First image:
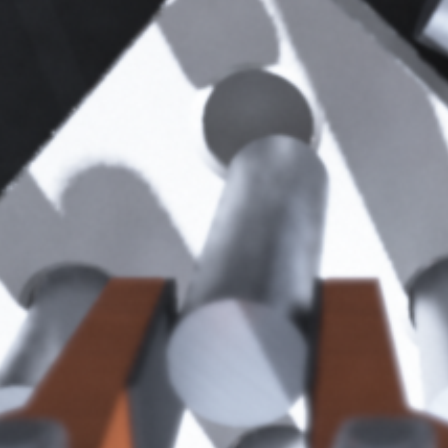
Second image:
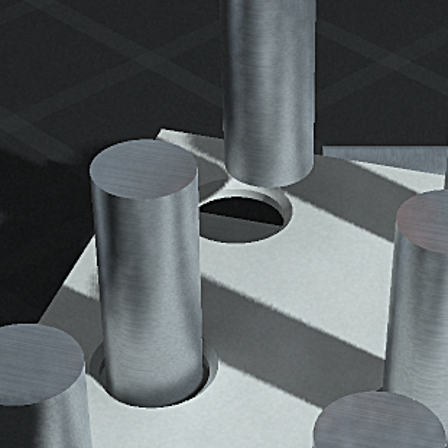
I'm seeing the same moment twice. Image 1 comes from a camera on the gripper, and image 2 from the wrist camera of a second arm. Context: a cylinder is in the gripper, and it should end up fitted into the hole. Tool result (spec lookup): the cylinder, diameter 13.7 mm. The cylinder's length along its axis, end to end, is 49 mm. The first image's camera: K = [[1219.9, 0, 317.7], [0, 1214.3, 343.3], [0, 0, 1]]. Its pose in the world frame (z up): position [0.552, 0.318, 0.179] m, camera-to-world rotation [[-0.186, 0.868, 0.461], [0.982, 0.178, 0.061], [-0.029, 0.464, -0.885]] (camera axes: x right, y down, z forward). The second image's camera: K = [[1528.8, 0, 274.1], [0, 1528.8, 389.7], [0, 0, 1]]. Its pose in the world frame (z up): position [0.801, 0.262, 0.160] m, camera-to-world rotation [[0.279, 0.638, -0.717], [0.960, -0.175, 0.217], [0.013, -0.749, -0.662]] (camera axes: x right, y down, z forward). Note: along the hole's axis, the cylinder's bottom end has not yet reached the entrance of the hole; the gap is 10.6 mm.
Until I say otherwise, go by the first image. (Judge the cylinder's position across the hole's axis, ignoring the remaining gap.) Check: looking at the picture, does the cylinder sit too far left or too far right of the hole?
Too far right
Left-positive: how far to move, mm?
4 mm
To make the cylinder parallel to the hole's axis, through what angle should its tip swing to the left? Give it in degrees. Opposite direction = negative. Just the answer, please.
1
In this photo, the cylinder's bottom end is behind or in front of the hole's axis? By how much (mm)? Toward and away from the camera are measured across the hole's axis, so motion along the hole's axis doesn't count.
Behind, 4 mm
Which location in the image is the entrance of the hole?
(256, 128)
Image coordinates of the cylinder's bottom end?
(278, 186)
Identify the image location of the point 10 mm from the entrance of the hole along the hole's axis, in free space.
(250, 151)
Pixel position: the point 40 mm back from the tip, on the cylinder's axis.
(247, 323)
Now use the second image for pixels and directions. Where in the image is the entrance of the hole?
(236, 210)
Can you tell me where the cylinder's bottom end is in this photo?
(269, 162)
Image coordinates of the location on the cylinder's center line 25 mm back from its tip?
(267, 15)
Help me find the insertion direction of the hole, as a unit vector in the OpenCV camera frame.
[-0.01, 0.75, 0.66]
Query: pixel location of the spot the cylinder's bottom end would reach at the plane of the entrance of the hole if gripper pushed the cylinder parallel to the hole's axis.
(268, 218)
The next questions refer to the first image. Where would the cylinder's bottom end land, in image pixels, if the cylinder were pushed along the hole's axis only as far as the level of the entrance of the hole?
(283, 159)
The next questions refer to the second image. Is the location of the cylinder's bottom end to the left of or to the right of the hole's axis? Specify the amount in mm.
Right, 5 mm
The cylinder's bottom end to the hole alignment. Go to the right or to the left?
Left
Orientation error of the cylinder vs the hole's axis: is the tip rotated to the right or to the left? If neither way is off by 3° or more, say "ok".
ok
